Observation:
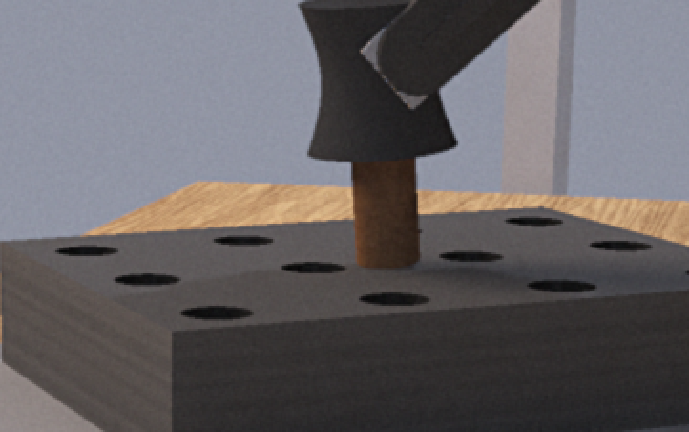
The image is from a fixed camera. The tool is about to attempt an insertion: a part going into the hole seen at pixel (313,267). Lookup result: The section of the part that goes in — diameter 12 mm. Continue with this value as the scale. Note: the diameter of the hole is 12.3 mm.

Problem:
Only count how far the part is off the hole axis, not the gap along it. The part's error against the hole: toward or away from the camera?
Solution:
Away
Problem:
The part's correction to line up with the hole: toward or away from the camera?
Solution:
Toward
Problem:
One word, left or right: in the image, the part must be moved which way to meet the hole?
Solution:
left
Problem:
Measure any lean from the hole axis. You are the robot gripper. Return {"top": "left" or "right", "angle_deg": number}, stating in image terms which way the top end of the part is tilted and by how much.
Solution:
{"top": "left", "angle_deg": 5}
